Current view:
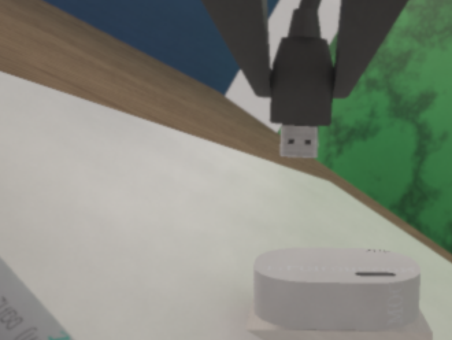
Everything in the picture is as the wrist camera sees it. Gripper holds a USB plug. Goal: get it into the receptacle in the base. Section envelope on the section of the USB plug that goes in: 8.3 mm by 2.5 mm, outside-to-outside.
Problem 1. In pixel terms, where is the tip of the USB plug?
(298, 156)
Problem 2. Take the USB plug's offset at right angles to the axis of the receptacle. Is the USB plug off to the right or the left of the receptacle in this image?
The left
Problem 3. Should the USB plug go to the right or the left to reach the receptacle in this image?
The right
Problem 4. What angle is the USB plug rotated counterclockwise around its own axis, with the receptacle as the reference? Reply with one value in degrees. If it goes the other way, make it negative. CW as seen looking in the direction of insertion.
0
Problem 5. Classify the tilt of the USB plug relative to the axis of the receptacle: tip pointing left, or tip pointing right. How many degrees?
Left, 2 degrees
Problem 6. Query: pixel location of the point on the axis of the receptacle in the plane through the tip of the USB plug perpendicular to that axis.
(379, 160)
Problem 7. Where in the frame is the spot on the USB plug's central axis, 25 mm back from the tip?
(304, 40)
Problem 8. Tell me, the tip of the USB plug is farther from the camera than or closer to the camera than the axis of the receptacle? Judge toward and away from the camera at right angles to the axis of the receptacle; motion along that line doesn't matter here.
Farther
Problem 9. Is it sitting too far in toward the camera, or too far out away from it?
Too far out away from it
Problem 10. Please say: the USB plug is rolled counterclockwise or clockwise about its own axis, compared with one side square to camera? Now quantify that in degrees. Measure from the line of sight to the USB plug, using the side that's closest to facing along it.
0 degrees
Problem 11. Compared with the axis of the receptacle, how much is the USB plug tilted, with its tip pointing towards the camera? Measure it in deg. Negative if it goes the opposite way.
+3
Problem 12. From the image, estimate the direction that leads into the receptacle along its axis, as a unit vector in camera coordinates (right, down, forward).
[-0.01, 0.99, 0.17]
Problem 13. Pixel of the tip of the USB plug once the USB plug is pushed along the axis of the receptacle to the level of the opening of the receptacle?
(297, 265)
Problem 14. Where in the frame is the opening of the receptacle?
(375, 274)
